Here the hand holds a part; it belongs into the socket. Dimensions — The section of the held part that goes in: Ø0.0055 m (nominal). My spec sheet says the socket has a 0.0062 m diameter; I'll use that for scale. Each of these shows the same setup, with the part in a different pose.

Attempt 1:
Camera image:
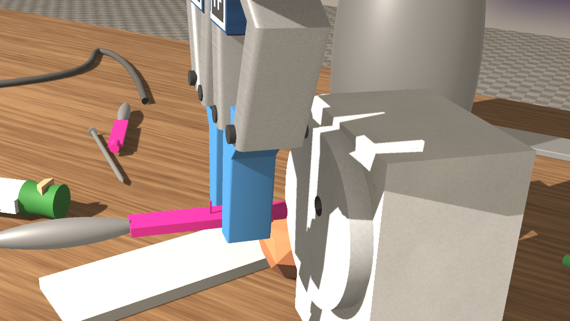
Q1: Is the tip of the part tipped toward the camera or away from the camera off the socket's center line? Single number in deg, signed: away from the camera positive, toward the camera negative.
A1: 0.0
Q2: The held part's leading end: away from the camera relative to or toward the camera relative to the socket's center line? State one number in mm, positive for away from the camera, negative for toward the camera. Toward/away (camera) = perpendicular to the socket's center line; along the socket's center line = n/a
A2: 0.0
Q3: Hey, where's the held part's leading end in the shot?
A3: (284, 209)
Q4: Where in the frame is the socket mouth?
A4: (318, 206)

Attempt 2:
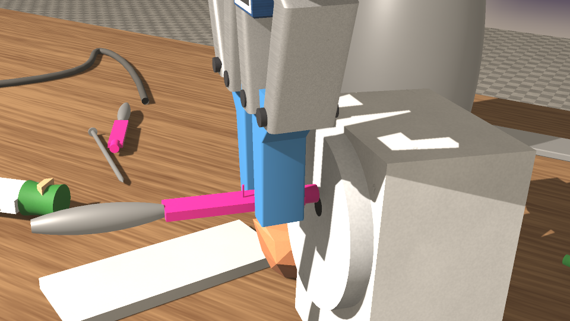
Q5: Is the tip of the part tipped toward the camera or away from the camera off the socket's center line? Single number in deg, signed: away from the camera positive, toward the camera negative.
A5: -0.5
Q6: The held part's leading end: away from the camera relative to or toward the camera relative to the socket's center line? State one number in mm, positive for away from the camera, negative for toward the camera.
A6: -2.9
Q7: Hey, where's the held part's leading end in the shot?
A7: (316, 193)
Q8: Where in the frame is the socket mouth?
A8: (318, 206)

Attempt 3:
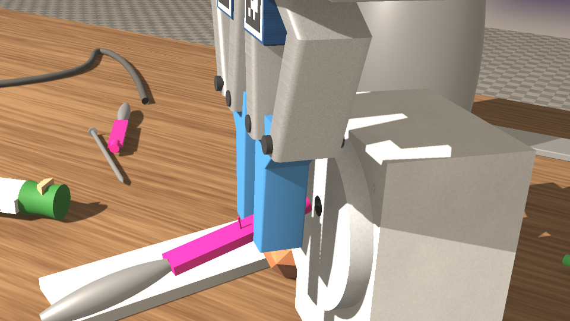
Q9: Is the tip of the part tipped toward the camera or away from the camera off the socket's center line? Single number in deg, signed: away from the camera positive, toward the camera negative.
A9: 6.6
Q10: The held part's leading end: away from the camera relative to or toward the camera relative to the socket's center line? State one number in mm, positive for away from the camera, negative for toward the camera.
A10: -0.7
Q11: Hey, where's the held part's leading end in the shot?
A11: (306, 203)
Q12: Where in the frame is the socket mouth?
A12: (318, 206)

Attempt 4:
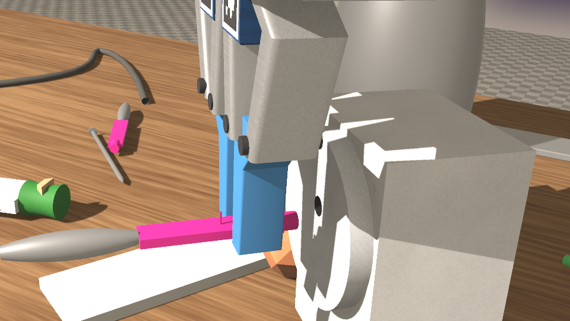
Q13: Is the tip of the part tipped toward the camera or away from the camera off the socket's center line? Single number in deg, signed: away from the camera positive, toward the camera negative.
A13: 0.0
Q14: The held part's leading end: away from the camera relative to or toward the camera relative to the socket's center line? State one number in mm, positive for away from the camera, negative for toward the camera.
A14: -4.1
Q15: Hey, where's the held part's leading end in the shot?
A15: (295, 219)
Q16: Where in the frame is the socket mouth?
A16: (318, 206)

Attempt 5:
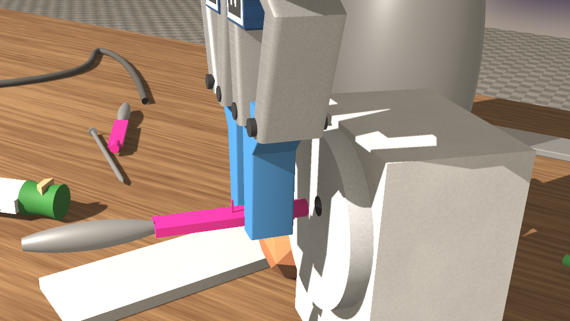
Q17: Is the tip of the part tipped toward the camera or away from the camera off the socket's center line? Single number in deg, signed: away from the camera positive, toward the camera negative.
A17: -0.8
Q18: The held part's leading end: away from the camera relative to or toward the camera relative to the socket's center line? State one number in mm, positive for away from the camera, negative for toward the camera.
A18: 0.0
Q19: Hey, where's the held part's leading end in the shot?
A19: (305, 207)
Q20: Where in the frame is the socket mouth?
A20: (318, 206)

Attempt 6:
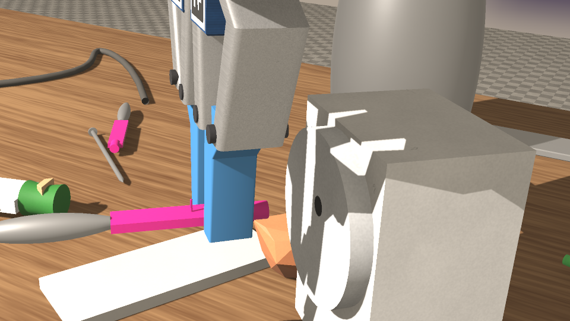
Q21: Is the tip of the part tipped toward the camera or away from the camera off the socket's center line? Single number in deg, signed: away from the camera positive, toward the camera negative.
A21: -4.3
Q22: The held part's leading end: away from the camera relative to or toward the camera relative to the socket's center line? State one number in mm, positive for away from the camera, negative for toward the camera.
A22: 1.5
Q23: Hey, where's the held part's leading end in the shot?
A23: (267, 209)
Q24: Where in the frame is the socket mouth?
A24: (318, 206)

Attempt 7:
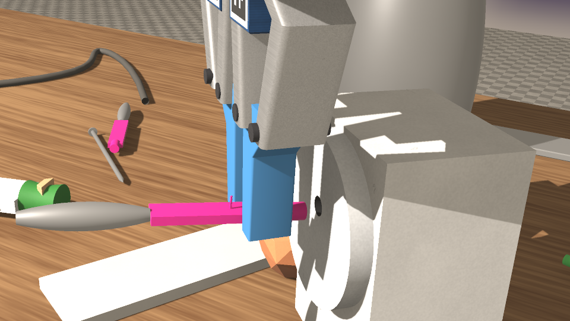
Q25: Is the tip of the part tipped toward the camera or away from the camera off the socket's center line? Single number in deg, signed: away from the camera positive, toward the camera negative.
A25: -0.8
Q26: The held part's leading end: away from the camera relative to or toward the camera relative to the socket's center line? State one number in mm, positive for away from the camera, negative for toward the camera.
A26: -1.6
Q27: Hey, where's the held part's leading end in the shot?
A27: (304, 210)
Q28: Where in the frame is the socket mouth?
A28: (318, 206)
